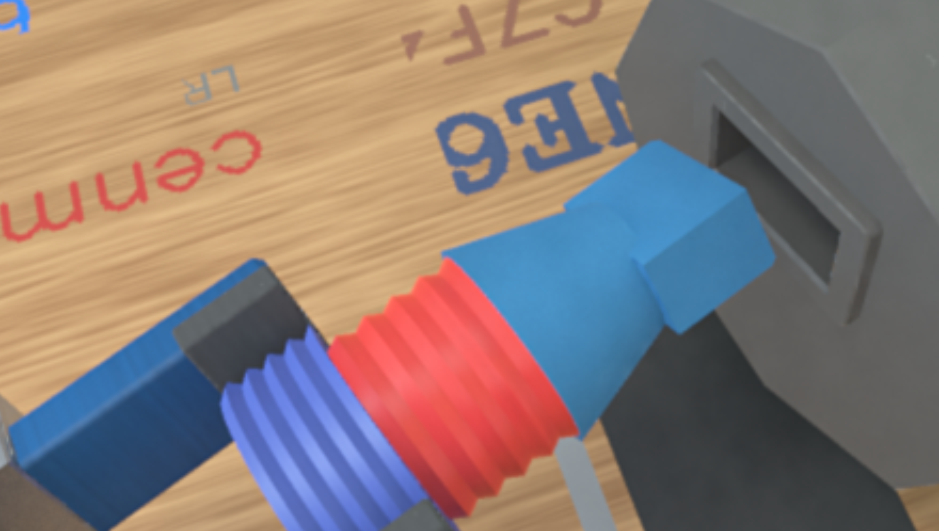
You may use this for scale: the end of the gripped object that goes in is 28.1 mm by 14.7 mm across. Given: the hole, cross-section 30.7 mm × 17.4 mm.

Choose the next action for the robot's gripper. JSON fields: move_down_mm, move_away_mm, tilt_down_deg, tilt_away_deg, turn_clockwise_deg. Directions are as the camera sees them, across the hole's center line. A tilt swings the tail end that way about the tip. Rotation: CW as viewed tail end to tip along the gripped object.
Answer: {"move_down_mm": 5.2, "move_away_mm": 2.6, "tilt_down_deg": -4, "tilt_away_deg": -6, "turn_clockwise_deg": 29}
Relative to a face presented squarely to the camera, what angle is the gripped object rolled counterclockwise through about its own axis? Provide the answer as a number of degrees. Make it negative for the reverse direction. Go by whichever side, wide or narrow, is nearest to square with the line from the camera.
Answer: -34
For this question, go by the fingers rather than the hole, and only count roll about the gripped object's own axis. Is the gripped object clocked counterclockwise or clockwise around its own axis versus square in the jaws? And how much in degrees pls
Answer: Counterclockwise, 11 degrees
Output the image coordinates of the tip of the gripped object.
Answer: (715, 196)
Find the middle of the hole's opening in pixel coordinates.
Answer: (770, 199)
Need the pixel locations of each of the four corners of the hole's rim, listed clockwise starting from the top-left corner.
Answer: (715, 108), (837, 232), (824, 289), (711, 171)
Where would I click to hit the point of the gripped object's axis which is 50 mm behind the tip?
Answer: (467, 378)
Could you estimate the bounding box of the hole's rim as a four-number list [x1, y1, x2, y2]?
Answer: [711, 108, 837, 289]
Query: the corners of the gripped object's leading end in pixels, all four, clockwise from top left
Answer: (659, 139), (745, 189), (775, 257), (689, 203)
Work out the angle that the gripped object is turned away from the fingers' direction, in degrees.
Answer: 0 degrees
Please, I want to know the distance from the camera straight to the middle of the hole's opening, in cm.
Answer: 21.1 cm
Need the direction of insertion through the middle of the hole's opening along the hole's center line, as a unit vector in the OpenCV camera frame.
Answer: [0.82, -0.53, 0.23]
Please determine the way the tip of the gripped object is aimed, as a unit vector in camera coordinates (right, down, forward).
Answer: [0.80, -0.59, 0.13]
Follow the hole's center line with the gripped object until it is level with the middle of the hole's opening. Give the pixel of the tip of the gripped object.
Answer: (759, 169)
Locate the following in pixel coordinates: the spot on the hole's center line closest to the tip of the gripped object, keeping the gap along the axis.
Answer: (727, 226)
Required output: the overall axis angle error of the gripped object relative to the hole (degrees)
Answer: 7 degrees
